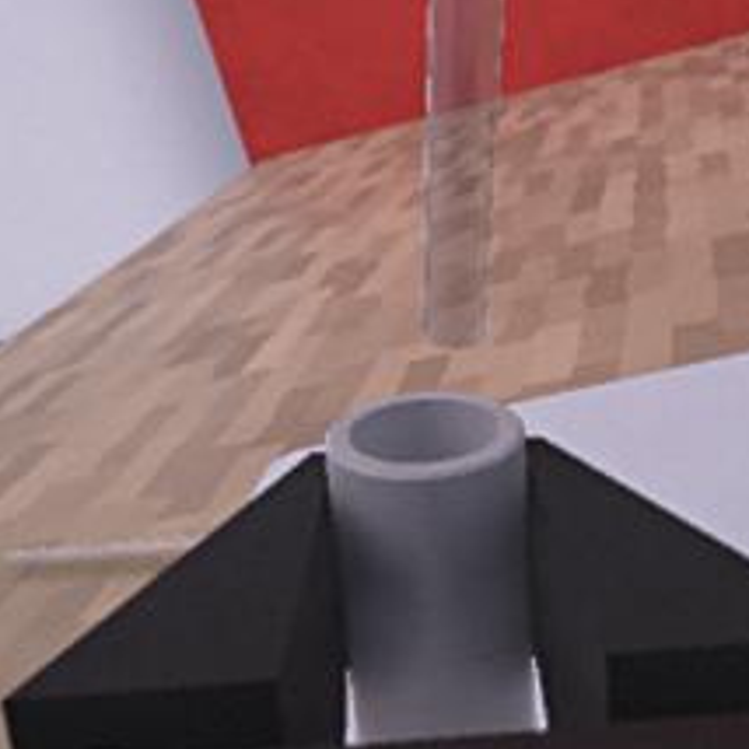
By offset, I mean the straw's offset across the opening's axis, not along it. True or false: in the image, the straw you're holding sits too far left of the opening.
False
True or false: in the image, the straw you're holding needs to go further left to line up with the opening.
True
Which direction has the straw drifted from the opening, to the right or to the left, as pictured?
It has drifted to the right.
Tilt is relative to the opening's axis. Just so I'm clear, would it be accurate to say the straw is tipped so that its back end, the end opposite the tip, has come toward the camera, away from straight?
Yes
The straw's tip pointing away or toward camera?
away
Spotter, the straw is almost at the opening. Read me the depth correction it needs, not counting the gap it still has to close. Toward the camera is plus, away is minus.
-6.3 mm
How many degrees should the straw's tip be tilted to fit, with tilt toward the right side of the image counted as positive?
5.2°
